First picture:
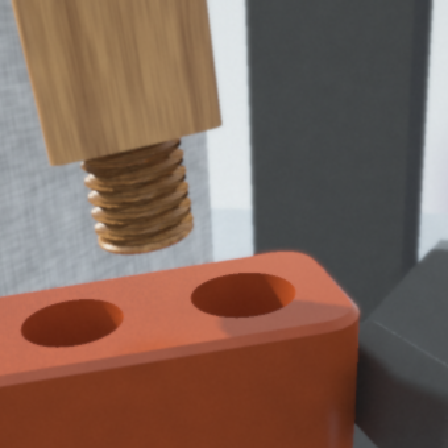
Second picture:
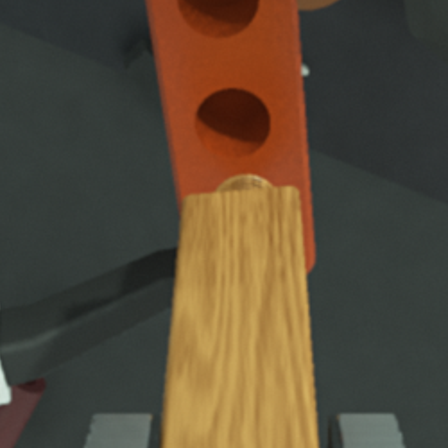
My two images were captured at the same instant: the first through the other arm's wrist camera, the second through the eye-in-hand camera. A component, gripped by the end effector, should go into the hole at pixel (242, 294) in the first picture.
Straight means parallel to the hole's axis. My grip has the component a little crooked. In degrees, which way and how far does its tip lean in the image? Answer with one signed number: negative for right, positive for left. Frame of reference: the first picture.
-4°
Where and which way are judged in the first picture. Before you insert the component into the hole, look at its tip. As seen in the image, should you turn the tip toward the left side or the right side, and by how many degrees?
The left side, 4 degrees
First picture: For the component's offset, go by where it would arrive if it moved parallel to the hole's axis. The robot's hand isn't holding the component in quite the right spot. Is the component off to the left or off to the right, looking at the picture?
It's off to the left.
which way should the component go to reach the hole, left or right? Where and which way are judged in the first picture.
right
